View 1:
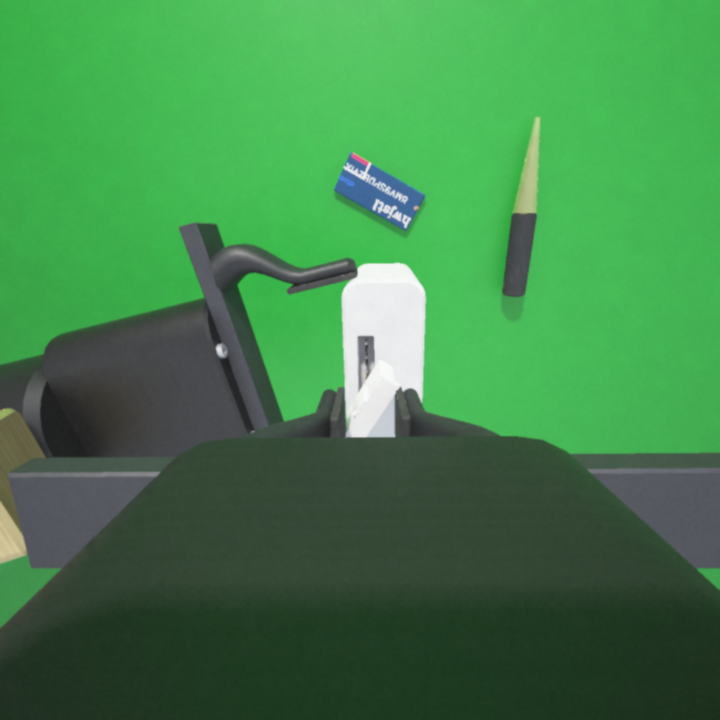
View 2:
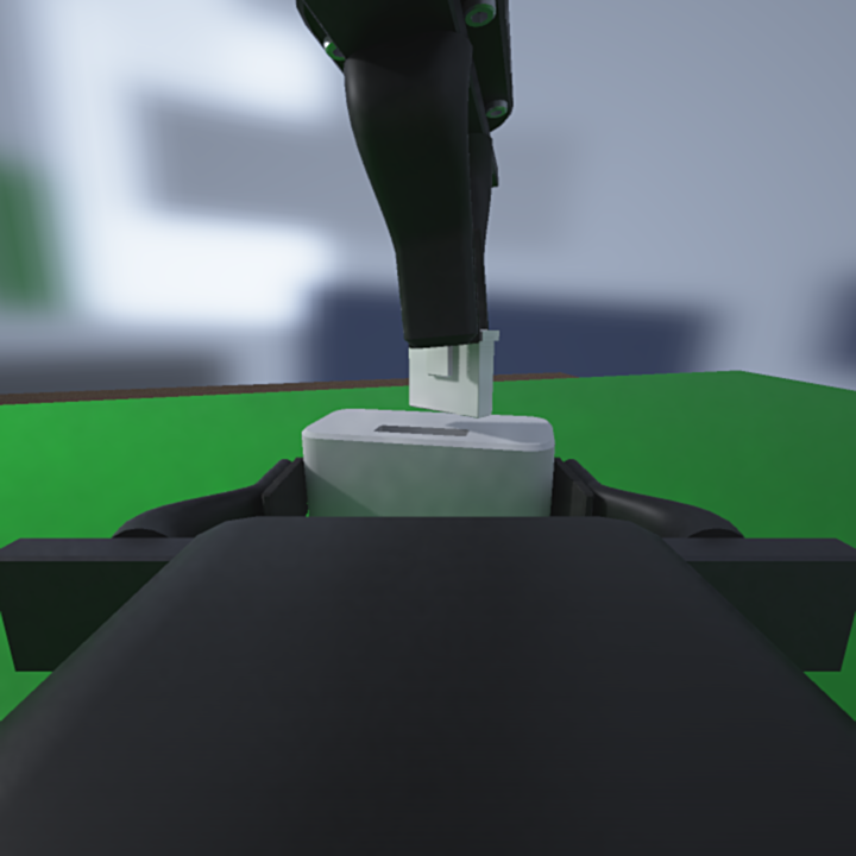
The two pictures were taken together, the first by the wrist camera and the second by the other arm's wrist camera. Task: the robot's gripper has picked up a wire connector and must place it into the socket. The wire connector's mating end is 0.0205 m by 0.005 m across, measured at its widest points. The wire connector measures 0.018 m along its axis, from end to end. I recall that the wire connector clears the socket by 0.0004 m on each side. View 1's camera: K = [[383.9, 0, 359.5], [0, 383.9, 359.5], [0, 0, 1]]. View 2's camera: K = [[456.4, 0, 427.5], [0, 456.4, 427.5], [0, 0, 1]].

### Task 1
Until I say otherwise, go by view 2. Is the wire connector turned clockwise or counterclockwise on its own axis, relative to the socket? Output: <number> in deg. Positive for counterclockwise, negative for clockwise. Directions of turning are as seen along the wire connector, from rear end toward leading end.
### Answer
-32
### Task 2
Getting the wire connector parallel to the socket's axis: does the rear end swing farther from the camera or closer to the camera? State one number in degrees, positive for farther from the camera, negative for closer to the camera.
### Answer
-2
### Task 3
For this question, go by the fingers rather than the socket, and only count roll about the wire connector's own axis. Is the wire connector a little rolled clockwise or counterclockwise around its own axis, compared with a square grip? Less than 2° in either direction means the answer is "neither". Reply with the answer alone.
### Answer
Clockwise
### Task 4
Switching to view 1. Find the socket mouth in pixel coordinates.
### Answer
(366, 366)
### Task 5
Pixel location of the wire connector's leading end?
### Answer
(369, 388)
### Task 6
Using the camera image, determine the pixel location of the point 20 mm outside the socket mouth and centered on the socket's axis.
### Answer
(363, 390)
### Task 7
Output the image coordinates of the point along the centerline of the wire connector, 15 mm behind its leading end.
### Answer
(370, 409)
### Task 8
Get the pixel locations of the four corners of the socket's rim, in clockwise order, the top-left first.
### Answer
(356, 335), (374, 335), (375, 396), (358, 396)
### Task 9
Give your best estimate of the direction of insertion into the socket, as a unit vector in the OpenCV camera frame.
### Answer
[0.06, -0.32, 0.95]
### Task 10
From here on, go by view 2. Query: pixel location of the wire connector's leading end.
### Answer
(448, 410)
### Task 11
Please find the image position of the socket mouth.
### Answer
(421, 430)
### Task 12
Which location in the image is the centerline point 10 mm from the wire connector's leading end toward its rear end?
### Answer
(449, 365)
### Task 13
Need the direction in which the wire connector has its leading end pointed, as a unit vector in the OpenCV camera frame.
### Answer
[0.00, 0.97, 0.23]
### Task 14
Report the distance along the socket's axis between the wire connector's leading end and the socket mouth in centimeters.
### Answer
0.46 cm
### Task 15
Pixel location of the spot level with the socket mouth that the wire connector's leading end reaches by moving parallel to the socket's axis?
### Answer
(448, 430)
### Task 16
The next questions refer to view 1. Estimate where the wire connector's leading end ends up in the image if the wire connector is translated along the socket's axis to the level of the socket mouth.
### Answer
(370, 383)
